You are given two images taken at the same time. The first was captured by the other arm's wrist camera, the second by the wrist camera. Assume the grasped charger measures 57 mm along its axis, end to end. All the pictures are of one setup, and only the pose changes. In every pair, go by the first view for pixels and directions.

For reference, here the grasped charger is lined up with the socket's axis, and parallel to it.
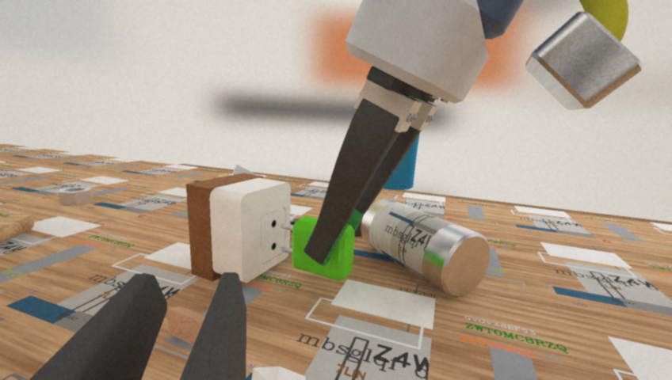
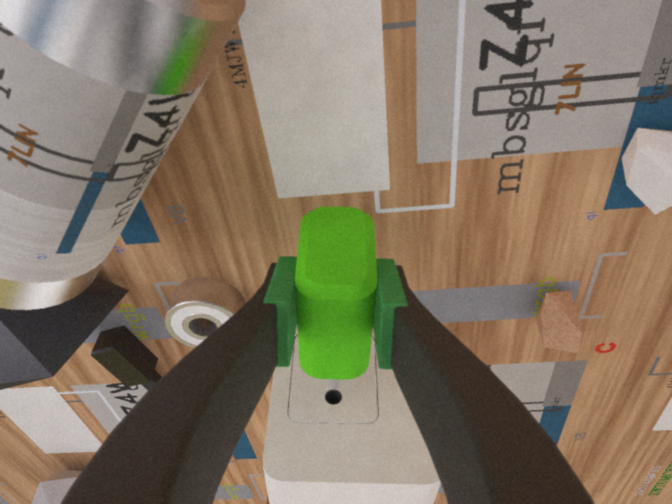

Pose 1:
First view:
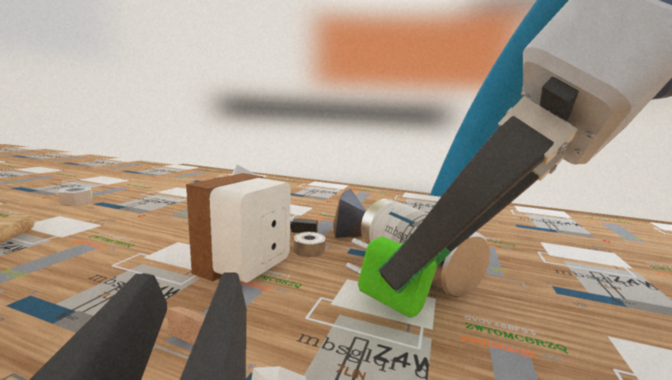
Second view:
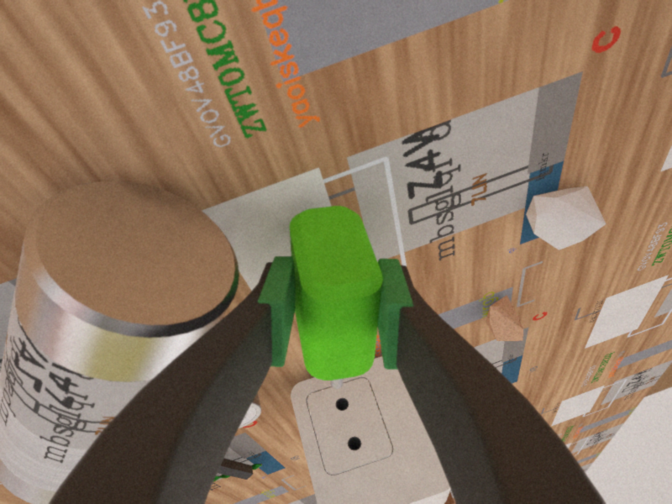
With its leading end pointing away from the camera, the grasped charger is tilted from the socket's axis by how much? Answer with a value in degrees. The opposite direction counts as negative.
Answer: 4

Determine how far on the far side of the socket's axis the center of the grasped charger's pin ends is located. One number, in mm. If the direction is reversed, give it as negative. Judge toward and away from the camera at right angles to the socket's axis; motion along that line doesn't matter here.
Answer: 1.8
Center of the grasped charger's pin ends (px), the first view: (349, 253)
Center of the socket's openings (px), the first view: (273, 235)
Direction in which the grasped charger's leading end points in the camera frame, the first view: [-0.80, -0.31, 0.51]

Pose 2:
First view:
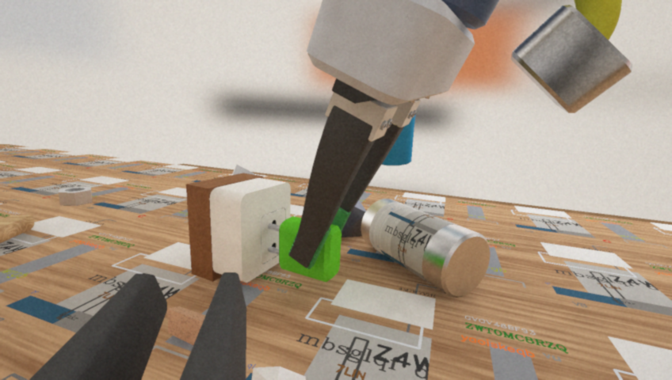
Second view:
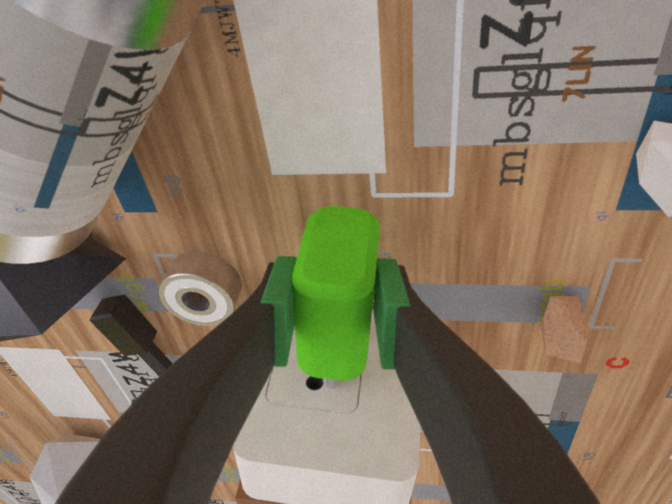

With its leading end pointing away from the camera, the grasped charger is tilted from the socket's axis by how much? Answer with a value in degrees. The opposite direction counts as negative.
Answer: 0

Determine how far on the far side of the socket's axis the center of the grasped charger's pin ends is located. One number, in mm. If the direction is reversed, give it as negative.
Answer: -5.4
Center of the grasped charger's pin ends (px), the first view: (269, 237)
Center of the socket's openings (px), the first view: (273, 235)
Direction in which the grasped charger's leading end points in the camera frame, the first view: [-0.89, -0.15, 0.43]

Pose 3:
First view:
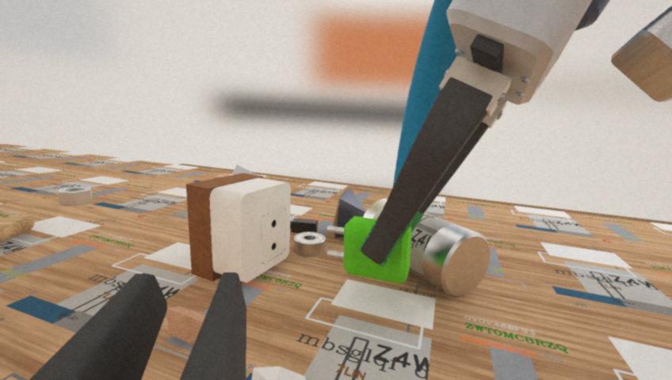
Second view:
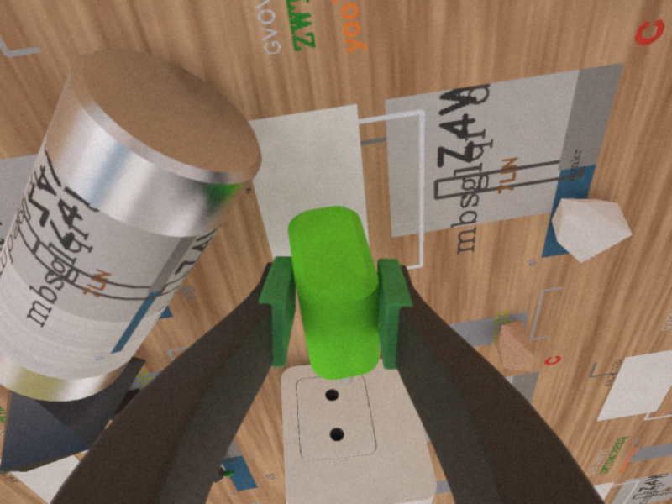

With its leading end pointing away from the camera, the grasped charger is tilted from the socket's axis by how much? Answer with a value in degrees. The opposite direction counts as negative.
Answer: -4

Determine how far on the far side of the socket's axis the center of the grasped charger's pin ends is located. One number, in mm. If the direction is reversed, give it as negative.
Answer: -4.0
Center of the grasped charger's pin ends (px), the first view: (327, 241)
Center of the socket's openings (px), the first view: (273, 235)
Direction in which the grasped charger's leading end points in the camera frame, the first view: [-0.93, -0.10, 0.36]

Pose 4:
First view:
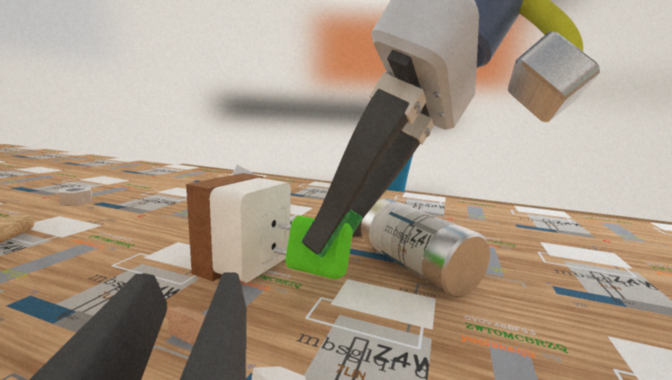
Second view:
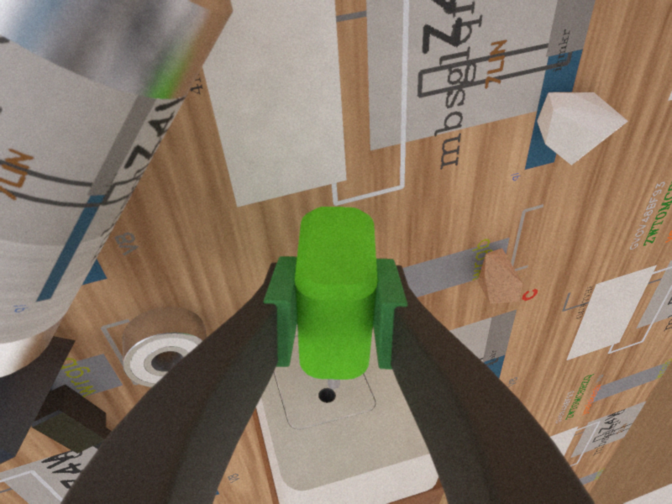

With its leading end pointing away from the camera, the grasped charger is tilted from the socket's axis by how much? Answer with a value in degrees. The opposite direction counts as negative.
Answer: -2

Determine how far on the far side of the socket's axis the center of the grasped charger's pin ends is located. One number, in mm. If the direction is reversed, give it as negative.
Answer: -5.0
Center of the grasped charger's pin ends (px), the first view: (276, 237)
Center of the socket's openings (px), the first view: (273, 235)
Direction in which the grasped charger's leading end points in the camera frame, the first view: [-0.91, -0.12, 0.40]

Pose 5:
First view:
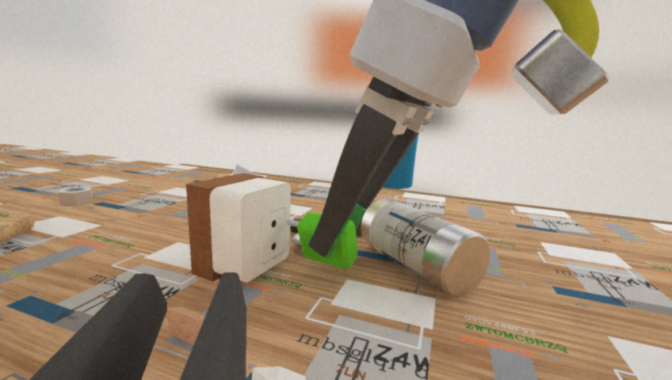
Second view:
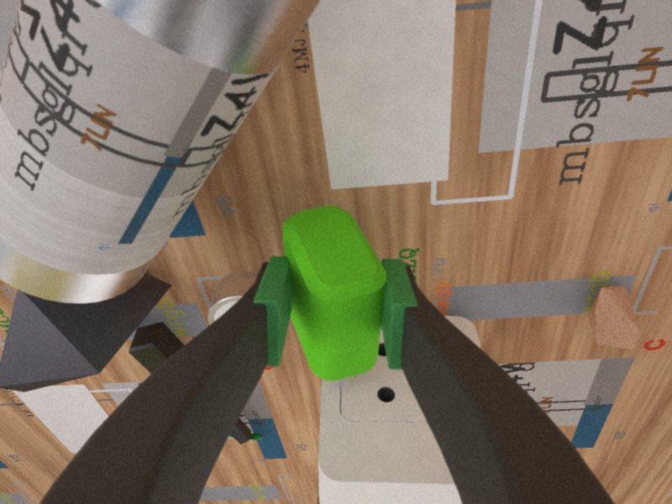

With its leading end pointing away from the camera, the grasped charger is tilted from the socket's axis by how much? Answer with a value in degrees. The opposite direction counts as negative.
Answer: 0

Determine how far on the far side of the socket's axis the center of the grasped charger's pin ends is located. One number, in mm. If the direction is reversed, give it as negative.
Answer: 18.6
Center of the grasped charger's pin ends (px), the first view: (289, 231)
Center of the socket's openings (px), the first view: (273, 235)
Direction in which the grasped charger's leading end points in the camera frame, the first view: [-0.89, -0.15, 0.43]
